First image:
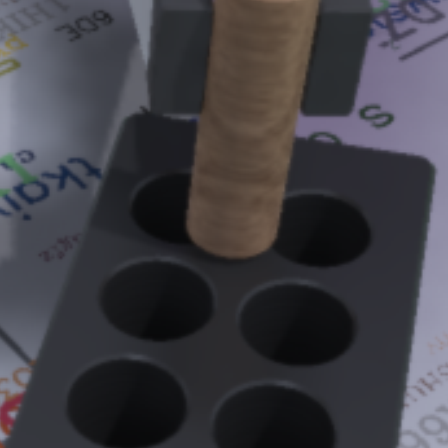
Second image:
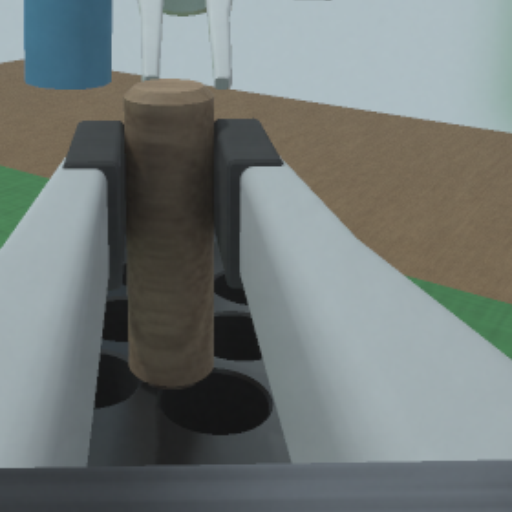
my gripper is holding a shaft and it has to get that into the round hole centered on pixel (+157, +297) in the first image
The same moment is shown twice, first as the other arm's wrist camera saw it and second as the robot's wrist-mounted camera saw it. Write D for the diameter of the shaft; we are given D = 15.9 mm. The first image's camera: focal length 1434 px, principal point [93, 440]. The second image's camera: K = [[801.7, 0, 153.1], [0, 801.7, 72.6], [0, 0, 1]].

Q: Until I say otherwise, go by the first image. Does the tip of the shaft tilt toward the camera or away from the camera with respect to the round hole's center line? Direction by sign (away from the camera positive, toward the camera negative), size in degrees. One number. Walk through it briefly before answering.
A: If it were straight, the shaft would be seen about 47° from end-on
It's seen about 48° from end-on
Its upper end leans 48 - 47 = 1° away from the camera, so its tip points toward the camera
Answer: -1

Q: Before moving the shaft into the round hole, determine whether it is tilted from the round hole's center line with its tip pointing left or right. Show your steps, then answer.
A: Tip at [230, 234]
30 mm back along its center line: [251, 96]
If it were straight, that would be at [244, 96]
The difference has a component of 6.5 px right
At about 6.22 px/mm, that's 6.5 / 6.22 = 1.0 mm
Its upper end leans asin(1.0 / 30) = 2° that way, so its tip points left
Answer: Left

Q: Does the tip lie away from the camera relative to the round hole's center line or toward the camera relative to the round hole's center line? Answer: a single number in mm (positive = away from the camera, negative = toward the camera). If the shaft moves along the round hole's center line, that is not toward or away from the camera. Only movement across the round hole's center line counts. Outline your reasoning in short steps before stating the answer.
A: The first image: tip at [230, 234], round hole at [157, 297]
The second image: tip at [171, 371], round hole at [236, 334]
Let g be the gap along the axis, d the offset away from the first image's camera, and s the offset to the right in the first image
s ≈ 11.7 mm
In the first image it looks 11.8 mm out along the axis: 0.7 g + 0.71 d - 0.02 s = 11.8
In the second image it looks -7.5 mm out along the axis: 0.88 g - 0.47 d = -7.5
Solving: g = 0.3 mm, d = 16.6 mm
Answer: 16.6
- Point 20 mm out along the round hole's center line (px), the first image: [162, 209]
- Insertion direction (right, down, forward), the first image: [0.00, 0.63, 0.78]
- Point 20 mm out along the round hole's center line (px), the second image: [240, 242]
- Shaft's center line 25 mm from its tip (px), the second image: [170, 245]
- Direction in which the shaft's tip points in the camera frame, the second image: [0.01, 0.98, 0.18]
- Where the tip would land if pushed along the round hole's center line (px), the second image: [171, 373]
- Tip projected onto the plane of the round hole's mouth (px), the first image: [230, 235]
